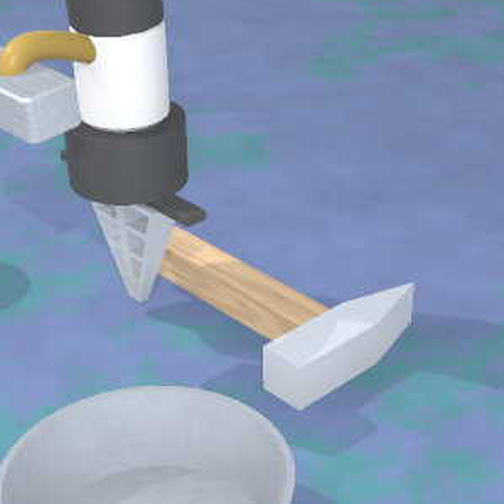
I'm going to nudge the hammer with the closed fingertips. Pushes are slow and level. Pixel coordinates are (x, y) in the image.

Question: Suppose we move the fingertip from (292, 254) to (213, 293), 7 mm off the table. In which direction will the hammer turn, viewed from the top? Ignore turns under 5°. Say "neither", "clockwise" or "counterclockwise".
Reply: counterclockwise
